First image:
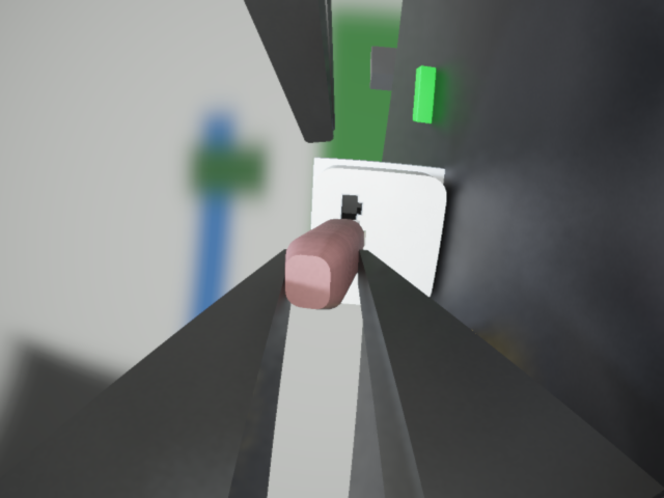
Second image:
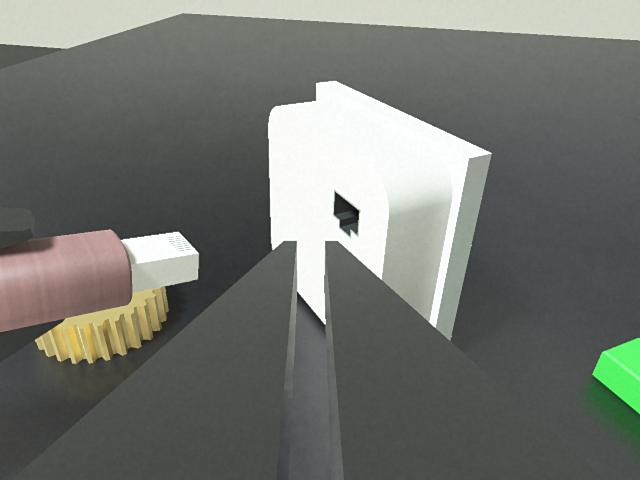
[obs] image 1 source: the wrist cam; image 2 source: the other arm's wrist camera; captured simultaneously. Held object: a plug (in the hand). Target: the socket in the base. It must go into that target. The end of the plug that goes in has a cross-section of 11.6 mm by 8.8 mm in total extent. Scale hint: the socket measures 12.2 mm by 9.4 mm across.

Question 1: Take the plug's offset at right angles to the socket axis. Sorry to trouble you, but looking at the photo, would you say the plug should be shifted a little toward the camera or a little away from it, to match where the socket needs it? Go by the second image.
toward

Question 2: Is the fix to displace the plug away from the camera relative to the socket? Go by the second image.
No

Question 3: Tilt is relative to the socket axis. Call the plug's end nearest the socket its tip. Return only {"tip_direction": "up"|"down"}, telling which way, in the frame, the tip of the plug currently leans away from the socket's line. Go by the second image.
{"tip_direction": "down"}

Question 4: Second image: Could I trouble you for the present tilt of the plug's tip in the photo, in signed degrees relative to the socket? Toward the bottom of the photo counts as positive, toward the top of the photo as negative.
+4.2°

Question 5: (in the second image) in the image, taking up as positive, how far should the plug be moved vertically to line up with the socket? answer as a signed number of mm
+1 mm

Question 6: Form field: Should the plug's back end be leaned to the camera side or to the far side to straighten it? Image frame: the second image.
The back end should be leaned 9.6° to the far side.
